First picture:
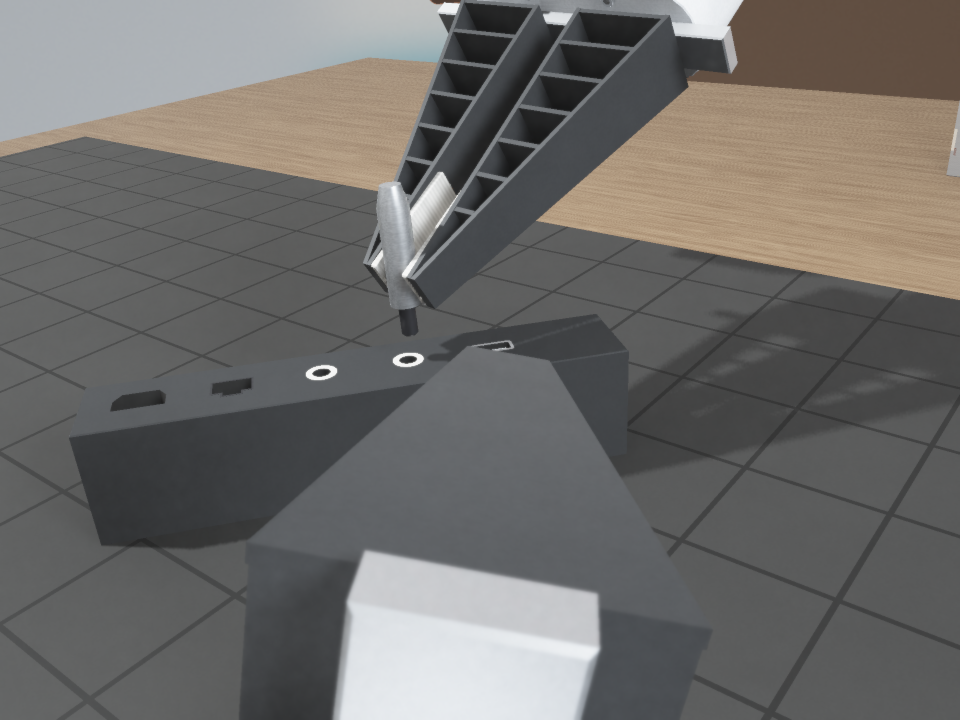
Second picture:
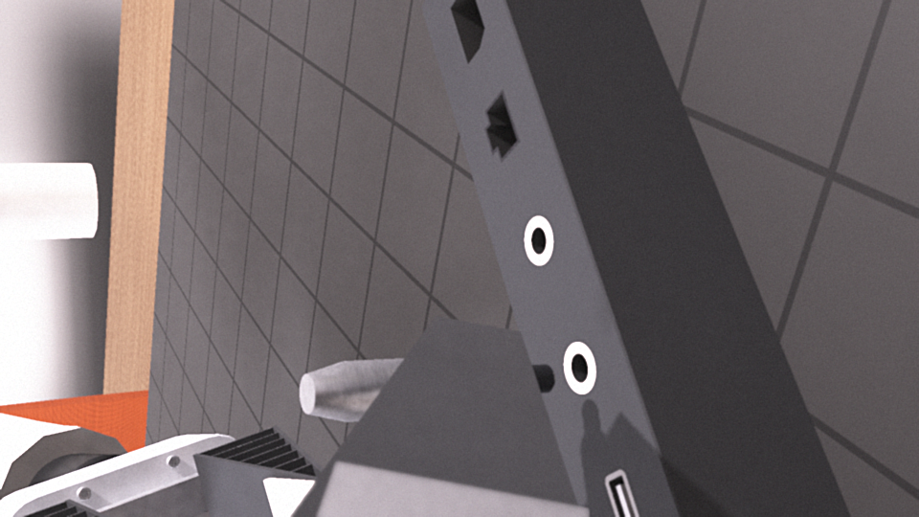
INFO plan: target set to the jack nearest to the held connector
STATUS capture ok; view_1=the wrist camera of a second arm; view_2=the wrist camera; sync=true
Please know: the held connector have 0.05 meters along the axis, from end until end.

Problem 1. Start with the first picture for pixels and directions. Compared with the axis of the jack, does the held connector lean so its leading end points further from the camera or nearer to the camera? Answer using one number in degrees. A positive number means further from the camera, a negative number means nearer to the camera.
-2
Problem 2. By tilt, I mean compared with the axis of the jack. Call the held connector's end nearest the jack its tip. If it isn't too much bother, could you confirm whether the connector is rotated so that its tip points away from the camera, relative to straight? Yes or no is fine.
No
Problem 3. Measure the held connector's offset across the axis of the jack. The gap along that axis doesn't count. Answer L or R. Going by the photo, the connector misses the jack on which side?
R
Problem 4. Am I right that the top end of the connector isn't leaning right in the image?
Yes
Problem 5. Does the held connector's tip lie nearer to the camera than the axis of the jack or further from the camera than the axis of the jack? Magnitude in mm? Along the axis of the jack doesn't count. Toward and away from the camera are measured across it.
Further, 1.3 mm
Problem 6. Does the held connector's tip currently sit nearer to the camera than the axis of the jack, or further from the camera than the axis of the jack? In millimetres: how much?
Further, 1.3 mm
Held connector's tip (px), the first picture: [410, 334]
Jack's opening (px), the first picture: [408, 359]
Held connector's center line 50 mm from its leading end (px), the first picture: [389, 184]
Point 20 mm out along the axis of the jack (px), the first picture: [402, 304]
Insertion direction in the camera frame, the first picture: [0.05, 0.89, 0.45]
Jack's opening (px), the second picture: [579, 368]
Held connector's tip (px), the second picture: [549, 378]
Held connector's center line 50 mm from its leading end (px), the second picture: [307, 393]
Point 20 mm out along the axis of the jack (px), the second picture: [494, 377]
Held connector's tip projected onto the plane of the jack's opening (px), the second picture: [585, 374]
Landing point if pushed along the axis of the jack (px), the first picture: [412, 357]
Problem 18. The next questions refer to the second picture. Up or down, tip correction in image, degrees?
Up 3°
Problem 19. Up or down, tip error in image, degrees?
Down 3°
